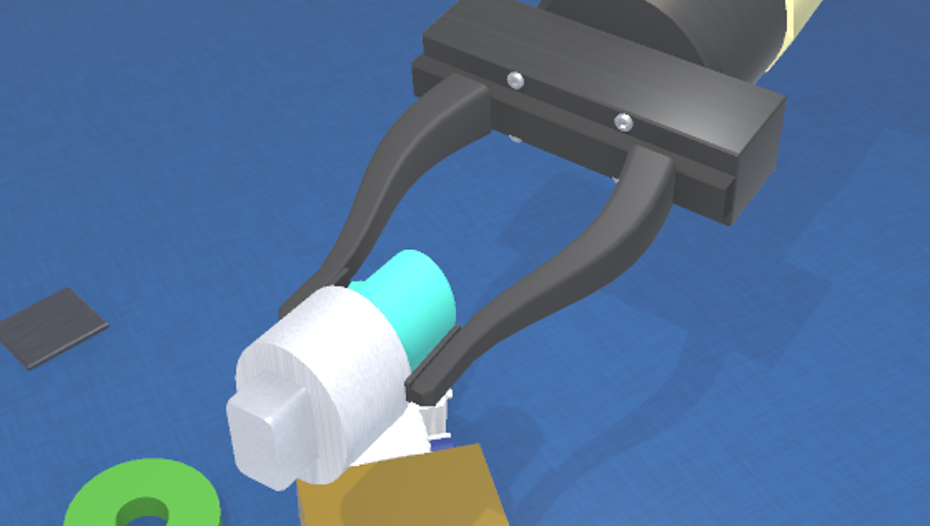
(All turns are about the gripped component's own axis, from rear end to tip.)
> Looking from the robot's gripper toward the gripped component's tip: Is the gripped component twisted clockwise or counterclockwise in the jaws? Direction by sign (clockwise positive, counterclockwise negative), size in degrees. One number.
6
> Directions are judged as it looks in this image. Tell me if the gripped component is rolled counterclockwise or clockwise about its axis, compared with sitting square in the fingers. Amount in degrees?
Counterclockwise, 6°
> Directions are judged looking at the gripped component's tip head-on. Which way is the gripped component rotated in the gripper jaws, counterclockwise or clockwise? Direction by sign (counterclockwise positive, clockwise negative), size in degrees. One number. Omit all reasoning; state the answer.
6
